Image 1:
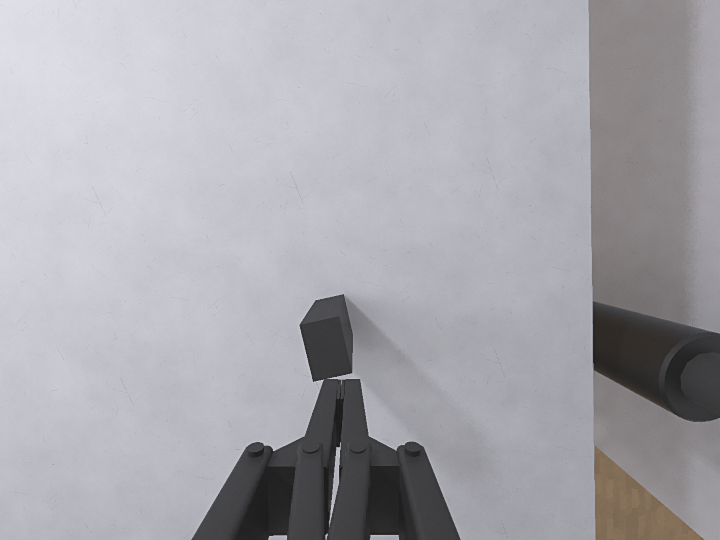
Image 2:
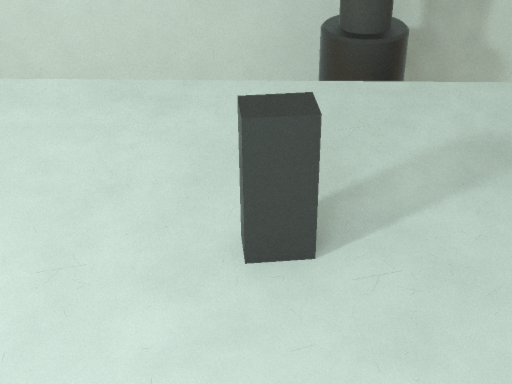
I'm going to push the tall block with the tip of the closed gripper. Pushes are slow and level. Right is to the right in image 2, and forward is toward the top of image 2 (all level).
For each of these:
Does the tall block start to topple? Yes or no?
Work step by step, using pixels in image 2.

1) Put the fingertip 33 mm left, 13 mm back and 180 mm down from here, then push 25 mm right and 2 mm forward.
Center of mass: [277, 180]
Path: [213, 237] to [253, 234]
The push is 6 mm up, and the edge of the base is 22 mm past the center of mass.
Tipping takes table friction over about 3.7, and most tables have less.
Answer: No
